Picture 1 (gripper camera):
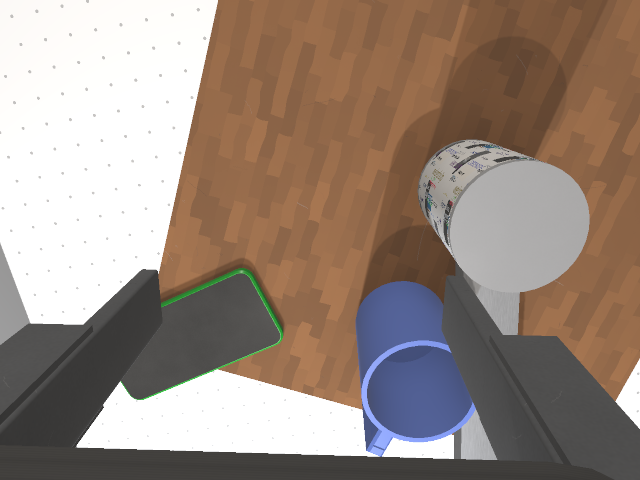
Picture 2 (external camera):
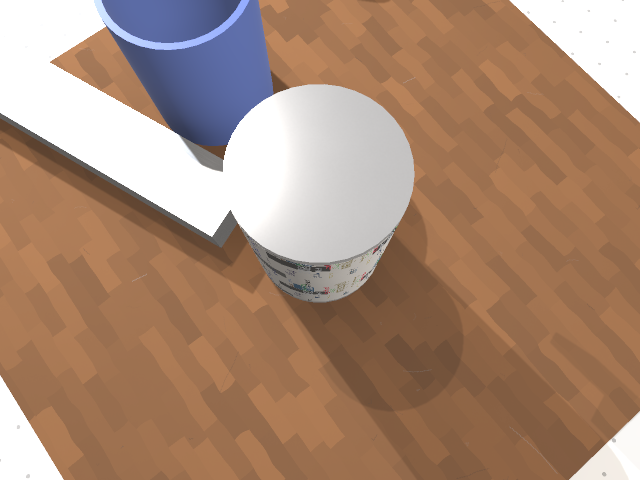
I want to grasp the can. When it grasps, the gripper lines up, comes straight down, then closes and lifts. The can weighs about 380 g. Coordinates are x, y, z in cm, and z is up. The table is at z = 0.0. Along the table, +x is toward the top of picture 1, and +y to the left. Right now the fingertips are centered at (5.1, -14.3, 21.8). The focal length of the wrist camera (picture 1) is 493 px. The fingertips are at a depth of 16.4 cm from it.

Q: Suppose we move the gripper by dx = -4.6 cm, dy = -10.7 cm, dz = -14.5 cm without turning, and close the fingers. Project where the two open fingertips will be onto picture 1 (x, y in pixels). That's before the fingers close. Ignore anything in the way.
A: (410, 273) and (558, 276)

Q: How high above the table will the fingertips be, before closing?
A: 7.2 cm

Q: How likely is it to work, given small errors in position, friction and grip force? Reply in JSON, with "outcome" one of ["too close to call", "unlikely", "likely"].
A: {"outcome": "unlikely"}

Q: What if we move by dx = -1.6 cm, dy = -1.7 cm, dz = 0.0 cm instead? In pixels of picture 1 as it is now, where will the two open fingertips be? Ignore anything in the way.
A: (214, 339) and (489, 346)

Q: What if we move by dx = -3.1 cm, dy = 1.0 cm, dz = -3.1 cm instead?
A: (170, 335) and (397, 341)

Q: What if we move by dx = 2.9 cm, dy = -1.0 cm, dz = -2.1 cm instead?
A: (201, 199) and (465, 204)

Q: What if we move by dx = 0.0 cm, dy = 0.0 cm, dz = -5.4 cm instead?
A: (202, 246) and (417, 251)

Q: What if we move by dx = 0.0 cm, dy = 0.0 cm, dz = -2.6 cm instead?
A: (185, 269) and (429, 274)

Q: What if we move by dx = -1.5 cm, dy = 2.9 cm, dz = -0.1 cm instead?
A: (83, 333) and (353, 340)

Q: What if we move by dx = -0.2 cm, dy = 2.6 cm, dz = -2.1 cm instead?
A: (111, 278) and (359, 283)

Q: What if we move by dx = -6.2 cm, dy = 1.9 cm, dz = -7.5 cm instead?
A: (184, 347) and (366, 352)
